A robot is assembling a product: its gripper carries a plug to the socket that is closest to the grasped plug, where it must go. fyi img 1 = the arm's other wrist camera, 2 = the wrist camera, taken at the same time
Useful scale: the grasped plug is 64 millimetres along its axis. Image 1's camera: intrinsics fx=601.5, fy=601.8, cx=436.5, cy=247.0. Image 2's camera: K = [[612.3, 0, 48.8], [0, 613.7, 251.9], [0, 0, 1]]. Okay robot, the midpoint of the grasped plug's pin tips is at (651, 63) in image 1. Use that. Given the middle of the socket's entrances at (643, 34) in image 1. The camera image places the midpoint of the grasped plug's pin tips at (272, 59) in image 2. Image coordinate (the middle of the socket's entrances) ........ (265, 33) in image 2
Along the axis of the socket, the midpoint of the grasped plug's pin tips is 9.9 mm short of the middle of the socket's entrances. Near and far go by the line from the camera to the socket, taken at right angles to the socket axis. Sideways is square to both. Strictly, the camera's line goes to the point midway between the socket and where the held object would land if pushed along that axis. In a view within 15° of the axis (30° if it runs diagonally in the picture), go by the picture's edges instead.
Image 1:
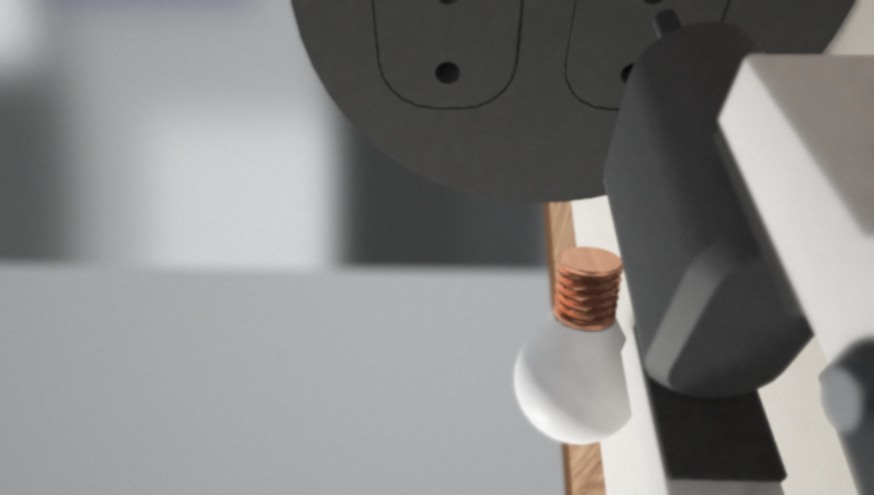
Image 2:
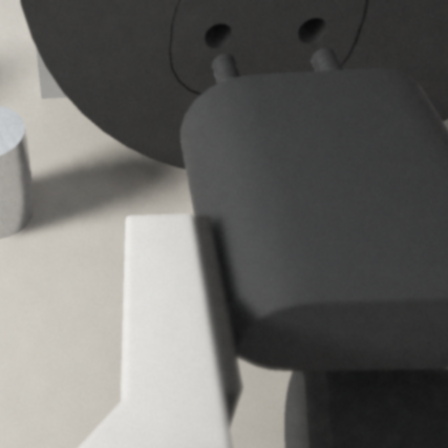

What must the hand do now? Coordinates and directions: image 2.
It's lined up and straight, so push it straight in.
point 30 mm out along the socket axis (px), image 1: (676, 122)
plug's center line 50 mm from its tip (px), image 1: (721, 251)
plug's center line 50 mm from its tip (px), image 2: (347, 252)
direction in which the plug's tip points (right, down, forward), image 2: [0.02, -0.76, 0.65]
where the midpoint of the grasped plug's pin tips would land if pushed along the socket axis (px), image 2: (262, 32)
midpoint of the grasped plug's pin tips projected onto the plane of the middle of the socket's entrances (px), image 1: (642, 37)
